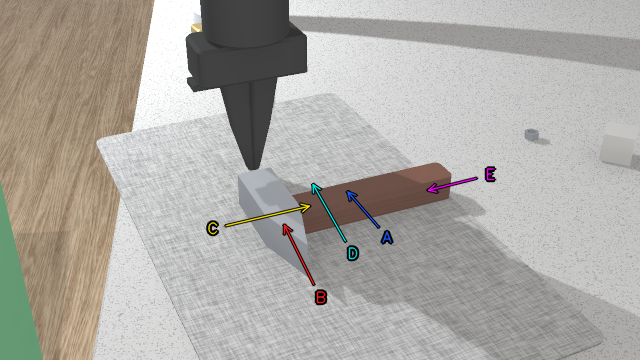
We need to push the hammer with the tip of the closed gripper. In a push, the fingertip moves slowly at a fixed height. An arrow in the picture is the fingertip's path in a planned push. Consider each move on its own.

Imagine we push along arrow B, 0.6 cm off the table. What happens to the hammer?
It slides along with almost no turn.

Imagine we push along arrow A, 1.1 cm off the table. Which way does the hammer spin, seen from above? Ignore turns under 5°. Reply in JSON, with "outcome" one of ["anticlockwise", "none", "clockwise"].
{"outcome": "anticlockwise"}

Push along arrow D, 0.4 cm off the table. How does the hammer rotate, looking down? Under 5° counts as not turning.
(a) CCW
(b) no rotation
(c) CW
a
